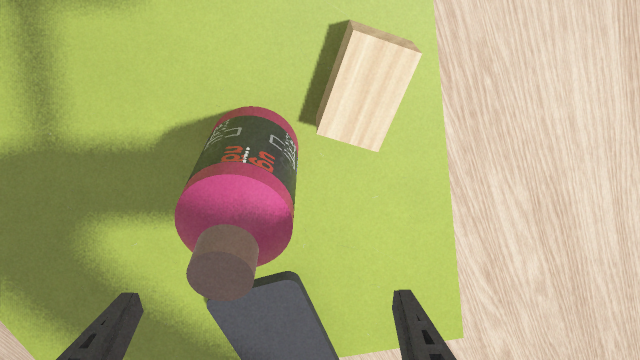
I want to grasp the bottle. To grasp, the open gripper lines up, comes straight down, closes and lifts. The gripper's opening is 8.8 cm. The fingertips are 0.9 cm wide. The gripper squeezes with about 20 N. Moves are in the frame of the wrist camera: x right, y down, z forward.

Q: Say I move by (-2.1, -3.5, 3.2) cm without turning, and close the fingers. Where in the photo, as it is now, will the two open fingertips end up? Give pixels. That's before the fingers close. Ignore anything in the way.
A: (121, 197) and (329, 196)

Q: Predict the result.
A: The fingers miss it, and close on air.
